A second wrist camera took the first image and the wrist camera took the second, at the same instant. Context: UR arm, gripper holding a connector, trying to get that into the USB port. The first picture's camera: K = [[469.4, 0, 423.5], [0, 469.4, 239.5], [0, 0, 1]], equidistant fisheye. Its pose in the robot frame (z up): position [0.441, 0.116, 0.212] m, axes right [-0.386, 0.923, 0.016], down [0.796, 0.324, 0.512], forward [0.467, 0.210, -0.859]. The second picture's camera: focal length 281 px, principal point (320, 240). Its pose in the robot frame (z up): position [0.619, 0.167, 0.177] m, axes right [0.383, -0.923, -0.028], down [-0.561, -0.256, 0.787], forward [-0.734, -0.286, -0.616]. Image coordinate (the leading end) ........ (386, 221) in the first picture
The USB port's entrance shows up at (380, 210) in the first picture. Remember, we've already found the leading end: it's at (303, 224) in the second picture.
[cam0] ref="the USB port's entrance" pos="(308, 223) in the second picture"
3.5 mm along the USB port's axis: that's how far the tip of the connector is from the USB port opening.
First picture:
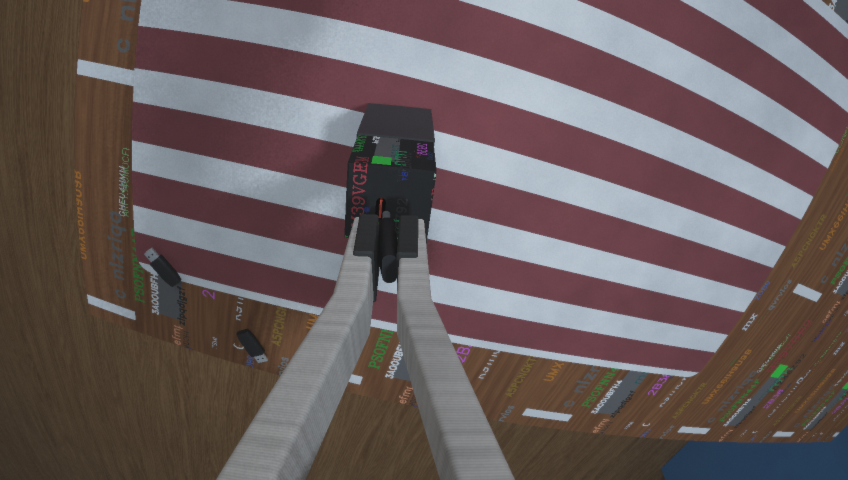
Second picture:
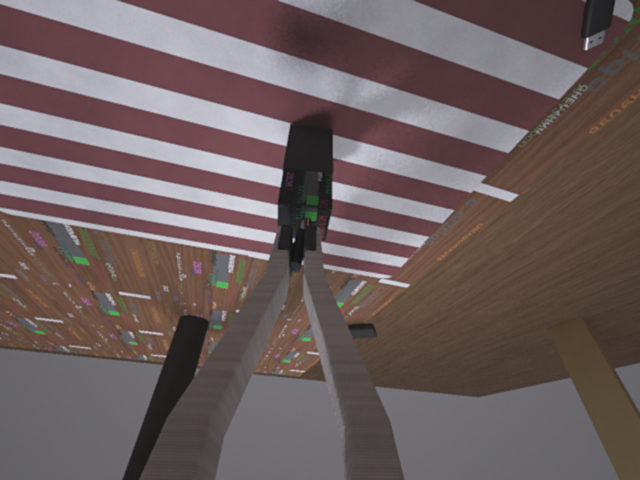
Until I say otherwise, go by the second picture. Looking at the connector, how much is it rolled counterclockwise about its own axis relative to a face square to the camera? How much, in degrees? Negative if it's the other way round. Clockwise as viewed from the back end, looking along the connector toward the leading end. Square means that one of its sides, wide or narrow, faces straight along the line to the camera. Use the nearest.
8
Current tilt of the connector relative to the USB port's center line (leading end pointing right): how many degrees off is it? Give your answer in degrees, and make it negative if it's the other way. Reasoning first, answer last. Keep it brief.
Leading end at (303, 224)
20 mm back along its center line: (297, 255)
If it were straight, that would be at (301, 255)
The difference has a component of 3.5 px left
At about 2.07 px/mm, that's 3.5 / 2.07 = 1.7 mm
Its back end leans asin(1.7 / 20) = 5° that way, so its leading end points right
So: 5
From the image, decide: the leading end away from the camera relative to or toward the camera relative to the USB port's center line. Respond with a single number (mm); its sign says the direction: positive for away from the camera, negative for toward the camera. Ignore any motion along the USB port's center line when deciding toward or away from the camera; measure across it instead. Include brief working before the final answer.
The second picture: leading end at (303, 224), USB port at (308, 223)
The first picture: leading end at (386, 221), USB port at (380, 210)
Let g be the gap along the axis, d the offset away from the second picture's camera, and s the offset to the right in the second picture
s ≈ -2.3 mm
In the second picture it looks 1.1 mm out along the axis: 0.75 g + 0.66 d + 0.01 s = 1.1
In the first picture it looks 3.4 mm out along the axis: 0.46 g - 0.88 d + 0.07 s = 3.4
Solving: g = 3.5 mm, d = -2.2 mm
So: -2.2
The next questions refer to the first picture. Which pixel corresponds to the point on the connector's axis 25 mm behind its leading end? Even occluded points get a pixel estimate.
(389, 265)
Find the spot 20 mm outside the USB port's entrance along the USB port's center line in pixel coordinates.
(375, 242)
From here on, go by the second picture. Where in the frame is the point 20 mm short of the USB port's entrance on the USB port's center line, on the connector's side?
(305, 253)
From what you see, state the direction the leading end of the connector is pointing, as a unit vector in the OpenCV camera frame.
[0.11, -0.78, 0.62]
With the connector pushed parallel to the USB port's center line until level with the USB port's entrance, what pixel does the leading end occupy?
(304, 219)
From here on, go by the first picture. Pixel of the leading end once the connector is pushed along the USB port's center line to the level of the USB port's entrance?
(386, 216)
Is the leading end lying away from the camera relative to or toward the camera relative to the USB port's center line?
away
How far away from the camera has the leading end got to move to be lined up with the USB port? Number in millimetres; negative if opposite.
-2.1
